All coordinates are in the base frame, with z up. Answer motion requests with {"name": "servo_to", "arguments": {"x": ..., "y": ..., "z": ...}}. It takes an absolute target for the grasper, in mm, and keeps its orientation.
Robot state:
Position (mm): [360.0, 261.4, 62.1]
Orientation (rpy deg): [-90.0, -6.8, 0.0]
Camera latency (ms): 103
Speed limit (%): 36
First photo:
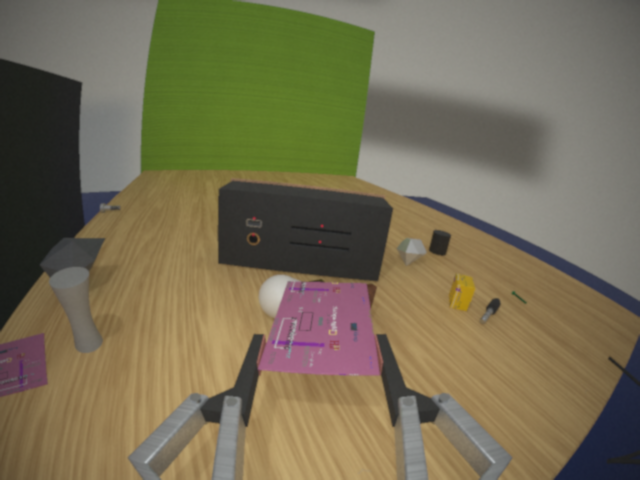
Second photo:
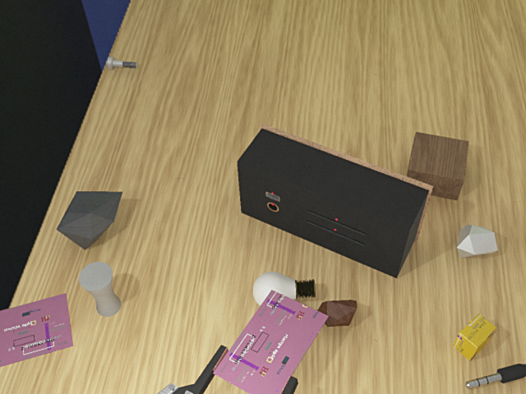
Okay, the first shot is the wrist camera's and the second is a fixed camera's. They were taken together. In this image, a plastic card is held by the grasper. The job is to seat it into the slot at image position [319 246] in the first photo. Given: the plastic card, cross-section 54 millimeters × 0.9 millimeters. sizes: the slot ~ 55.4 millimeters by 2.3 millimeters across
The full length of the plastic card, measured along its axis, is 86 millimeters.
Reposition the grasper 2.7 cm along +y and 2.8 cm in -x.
{"name": "servo_to", "arguments": {"x": 332.0, "y": 288.4, "z": 62.1}}
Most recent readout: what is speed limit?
36%
